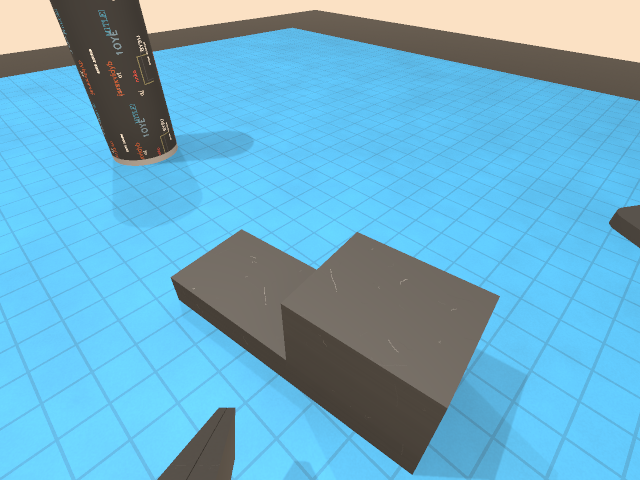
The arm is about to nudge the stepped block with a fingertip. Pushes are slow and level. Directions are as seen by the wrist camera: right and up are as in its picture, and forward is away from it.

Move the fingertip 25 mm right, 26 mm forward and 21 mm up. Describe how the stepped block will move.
It slides along with almost no turn.

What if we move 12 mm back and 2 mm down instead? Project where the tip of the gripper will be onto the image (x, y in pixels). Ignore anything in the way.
[216, 463]

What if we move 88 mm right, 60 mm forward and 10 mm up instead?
[452, 338]

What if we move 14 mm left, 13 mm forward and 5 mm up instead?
[194, 394]
